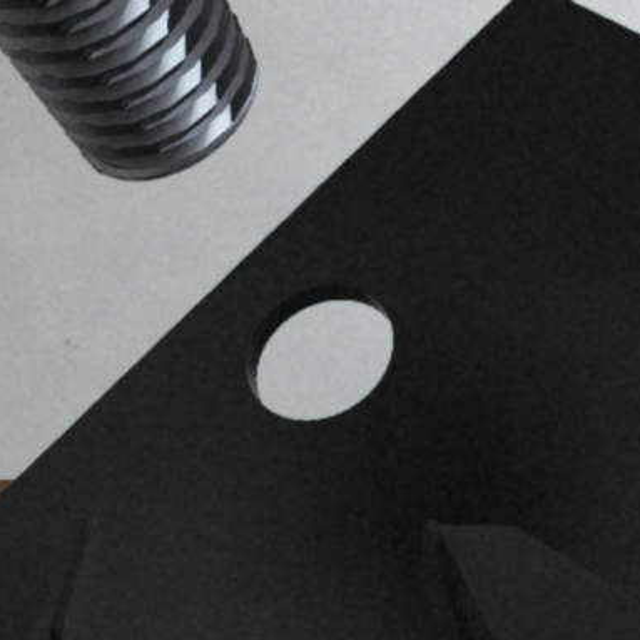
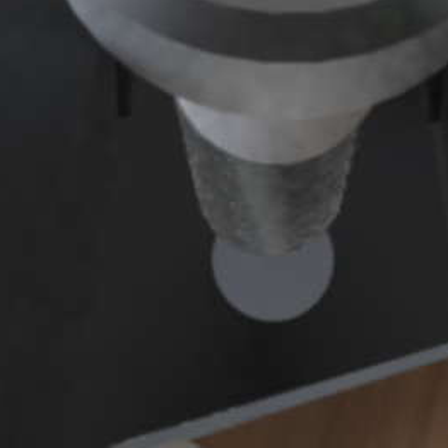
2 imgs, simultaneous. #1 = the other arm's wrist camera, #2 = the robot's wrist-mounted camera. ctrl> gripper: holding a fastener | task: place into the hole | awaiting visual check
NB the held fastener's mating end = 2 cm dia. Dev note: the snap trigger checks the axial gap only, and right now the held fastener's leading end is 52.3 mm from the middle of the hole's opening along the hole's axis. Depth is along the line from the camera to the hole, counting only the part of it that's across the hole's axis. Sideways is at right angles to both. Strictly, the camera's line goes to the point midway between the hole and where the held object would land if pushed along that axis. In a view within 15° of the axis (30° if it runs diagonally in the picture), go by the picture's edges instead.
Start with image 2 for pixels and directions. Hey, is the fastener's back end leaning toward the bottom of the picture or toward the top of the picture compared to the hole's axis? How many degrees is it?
0°

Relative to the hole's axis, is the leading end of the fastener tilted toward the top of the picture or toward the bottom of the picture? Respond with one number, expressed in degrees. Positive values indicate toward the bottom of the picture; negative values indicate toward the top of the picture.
0

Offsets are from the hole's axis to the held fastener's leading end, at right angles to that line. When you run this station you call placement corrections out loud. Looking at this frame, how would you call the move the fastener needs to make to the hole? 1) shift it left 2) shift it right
2

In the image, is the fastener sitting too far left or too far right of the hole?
Left

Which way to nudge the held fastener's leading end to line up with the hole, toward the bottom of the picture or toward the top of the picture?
down

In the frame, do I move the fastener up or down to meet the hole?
down
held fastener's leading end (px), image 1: [168, 104]
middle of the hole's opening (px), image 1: [318, 350]
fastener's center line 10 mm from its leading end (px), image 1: [122, 32]
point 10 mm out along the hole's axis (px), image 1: [293, 312]
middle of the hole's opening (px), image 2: [272, 255]
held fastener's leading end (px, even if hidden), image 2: [269, 183]
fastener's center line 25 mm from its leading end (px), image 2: [271, 145]
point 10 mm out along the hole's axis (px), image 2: [273, 247]
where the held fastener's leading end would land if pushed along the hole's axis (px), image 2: [267, 238]
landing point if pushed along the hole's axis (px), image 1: [333, 361]
